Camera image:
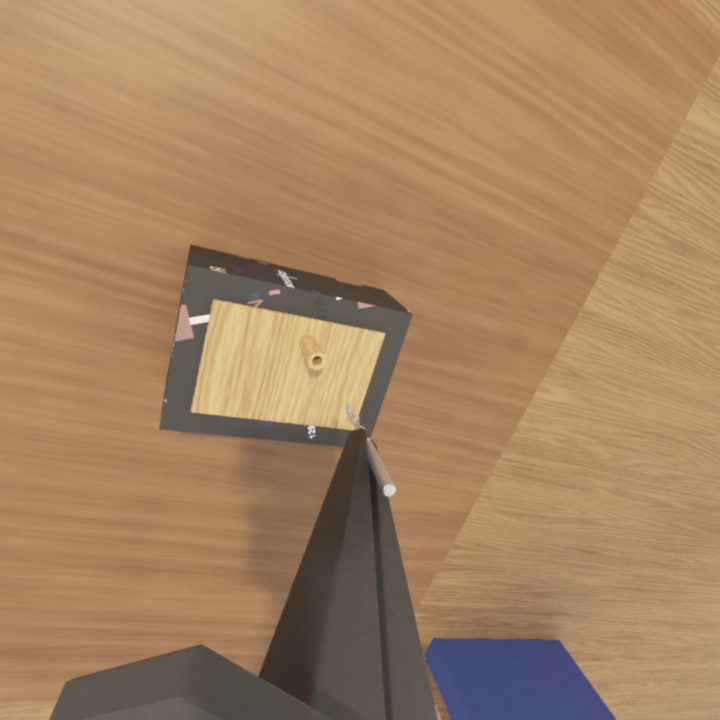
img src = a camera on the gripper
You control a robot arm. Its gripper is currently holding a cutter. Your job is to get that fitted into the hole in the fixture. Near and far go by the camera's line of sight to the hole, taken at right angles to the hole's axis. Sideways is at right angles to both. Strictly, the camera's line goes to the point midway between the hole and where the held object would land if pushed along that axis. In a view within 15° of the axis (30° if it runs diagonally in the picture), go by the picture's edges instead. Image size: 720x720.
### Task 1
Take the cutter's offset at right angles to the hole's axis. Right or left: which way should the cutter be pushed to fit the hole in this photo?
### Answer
It should be pushed to the left.
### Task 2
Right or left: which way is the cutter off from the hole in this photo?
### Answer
It's off to the right.
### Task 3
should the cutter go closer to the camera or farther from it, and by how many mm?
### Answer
closer to the camera, 2 mm
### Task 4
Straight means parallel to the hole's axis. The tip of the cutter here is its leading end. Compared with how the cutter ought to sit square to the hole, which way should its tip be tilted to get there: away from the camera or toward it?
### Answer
Toward it
